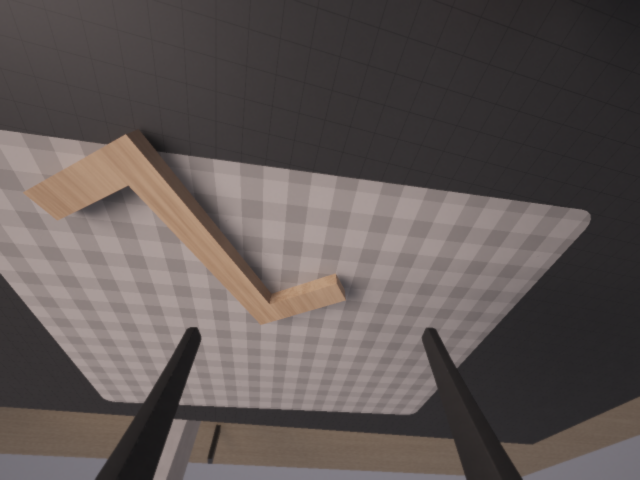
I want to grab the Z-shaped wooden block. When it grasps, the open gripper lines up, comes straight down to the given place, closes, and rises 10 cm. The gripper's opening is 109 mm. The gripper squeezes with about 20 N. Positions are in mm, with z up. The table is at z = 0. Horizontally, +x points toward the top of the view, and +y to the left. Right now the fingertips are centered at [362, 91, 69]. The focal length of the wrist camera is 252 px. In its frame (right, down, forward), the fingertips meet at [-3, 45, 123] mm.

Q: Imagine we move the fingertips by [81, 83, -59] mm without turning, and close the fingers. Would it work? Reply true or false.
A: false

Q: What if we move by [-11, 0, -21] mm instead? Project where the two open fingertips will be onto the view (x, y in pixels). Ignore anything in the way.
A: [218, 311] and [406, 312]

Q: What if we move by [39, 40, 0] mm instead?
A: [66, 273] and [346, 275]
